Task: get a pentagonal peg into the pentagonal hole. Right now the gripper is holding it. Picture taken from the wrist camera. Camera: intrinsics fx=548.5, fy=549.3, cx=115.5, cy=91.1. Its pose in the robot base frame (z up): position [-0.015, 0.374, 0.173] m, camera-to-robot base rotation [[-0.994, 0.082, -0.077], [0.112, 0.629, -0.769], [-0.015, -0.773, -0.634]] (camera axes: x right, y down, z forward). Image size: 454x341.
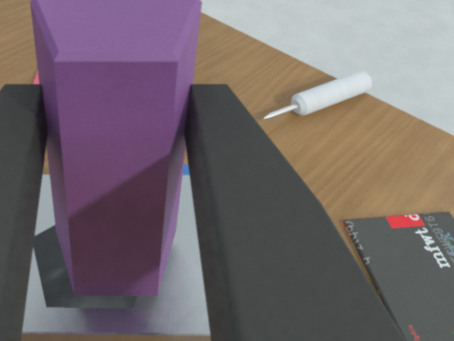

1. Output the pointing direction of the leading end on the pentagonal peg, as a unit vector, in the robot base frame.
[0.01, 0.00, -1.00]
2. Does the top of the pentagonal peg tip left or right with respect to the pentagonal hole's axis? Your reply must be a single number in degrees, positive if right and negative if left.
0.8
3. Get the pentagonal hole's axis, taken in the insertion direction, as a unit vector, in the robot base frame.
[0.00, 0.00, -1.00]
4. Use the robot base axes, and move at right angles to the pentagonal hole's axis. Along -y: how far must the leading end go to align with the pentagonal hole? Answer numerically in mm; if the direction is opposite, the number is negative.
0.9
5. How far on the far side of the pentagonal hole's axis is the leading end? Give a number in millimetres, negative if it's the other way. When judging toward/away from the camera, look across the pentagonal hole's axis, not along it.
-0.6
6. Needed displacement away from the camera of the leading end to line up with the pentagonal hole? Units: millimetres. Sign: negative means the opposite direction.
0.6
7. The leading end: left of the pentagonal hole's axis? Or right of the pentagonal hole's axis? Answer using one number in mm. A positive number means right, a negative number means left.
6.7
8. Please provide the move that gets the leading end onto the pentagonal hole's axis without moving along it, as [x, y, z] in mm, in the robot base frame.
[6.6, -0.9, 0.0]
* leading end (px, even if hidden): (116, 250)
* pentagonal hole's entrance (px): (92, 256)
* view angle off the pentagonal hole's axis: 34.1°
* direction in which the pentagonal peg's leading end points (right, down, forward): [0.00, 0.77, 0.63]
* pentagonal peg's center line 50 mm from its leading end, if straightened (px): (112, 118)
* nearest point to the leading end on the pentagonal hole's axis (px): (92, 249)
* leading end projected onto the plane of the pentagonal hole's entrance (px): (116, 256)
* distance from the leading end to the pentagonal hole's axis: 6.7 mm
